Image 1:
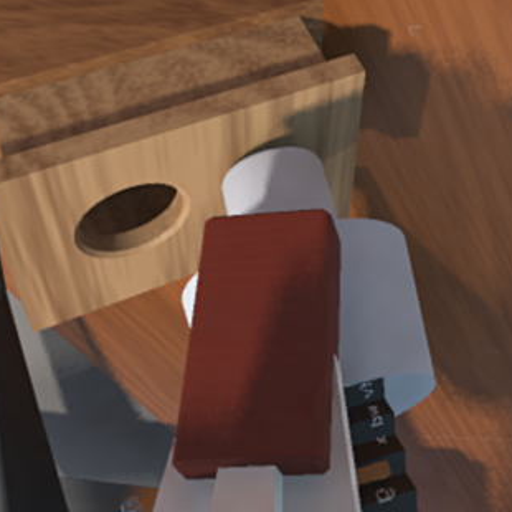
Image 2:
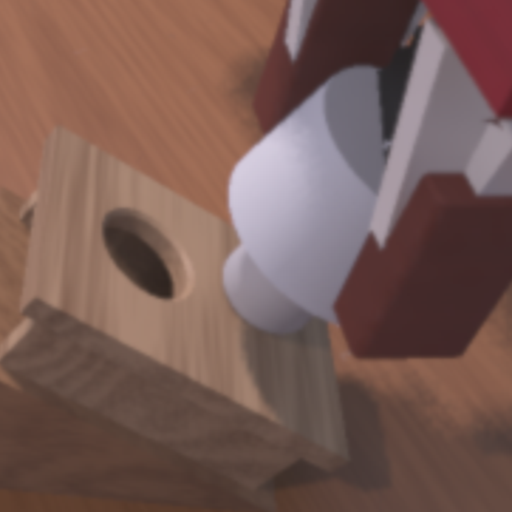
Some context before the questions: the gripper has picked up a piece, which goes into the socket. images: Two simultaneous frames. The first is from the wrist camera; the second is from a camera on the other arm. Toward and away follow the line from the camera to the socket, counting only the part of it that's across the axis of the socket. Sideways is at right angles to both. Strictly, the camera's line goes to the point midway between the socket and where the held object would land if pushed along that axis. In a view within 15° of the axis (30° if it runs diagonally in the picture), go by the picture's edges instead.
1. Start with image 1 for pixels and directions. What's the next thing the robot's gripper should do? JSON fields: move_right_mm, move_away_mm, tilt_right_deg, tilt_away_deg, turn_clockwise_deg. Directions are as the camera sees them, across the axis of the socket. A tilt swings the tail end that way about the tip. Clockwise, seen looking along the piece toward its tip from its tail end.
{"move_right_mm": -20.3, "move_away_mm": -0.3, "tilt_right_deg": 10, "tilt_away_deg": -6, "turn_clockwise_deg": 0}

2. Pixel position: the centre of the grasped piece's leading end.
(271, 173)

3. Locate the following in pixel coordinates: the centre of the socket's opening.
(133, 221)

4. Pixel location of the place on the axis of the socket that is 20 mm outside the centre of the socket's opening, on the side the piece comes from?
(176, 346)

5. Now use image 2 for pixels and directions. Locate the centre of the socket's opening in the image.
(148, 253)

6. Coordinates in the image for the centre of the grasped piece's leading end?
(264, 292)

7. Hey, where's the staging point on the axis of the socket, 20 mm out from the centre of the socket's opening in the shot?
(240, 163)

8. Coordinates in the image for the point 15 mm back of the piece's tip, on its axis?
(323, 235)

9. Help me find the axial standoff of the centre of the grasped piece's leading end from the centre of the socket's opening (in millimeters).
2

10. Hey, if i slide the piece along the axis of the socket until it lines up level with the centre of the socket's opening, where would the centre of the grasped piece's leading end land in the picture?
(256, 299)

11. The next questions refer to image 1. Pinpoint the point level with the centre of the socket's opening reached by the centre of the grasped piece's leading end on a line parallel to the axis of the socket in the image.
(267, 164)

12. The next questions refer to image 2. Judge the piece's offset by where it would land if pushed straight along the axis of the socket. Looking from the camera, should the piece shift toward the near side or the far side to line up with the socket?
Near side
